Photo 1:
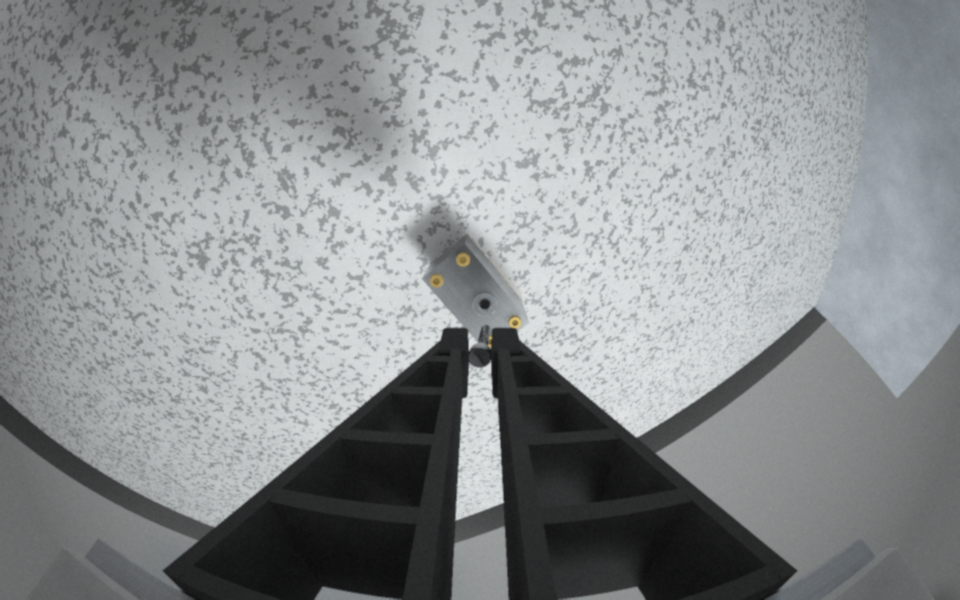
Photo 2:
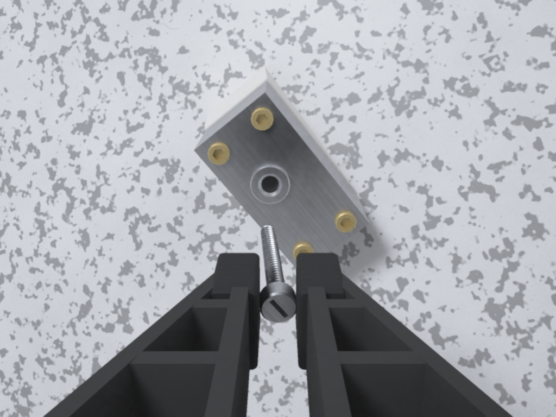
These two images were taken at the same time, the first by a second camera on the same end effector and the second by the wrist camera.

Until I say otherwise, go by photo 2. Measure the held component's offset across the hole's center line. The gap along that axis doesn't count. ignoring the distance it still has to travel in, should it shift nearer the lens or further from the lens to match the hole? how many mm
nearer the lens, 1.9 mm
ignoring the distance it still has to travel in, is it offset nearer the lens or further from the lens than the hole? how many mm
further from the lens, 1.9 mm
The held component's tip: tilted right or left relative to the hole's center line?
left
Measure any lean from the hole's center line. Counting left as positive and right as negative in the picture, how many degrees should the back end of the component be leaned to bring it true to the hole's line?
5°
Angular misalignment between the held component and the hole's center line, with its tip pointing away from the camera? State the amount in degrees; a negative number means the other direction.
-7
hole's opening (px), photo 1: (484, 305)
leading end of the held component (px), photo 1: (485, 329)
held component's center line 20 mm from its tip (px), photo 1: (482, 344)
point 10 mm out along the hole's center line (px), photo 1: (485, 312)
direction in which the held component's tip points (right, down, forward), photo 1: [0.08, -0.20, 0.98]
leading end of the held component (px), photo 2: (268, 231)
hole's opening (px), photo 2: (270, 185)
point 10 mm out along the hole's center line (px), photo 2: (269, 195)
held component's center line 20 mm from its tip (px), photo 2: (274, 274)
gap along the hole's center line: 0.0343 m
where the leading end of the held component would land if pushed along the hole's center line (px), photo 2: (270, 191)
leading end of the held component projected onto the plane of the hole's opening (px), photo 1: (484, 301)
